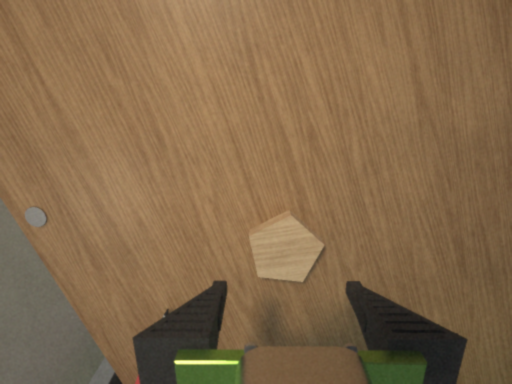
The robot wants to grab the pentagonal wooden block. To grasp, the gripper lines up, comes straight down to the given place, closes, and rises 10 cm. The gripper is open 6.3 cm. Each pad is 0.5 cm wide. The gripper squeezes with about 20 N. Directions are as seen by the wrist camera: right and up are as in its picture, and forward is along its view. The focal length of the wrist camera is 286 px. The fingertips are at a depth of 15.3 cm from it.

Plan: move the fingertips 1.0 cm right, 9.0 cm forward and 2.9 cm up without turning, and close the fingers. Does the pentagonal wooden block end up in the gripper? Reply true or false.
false
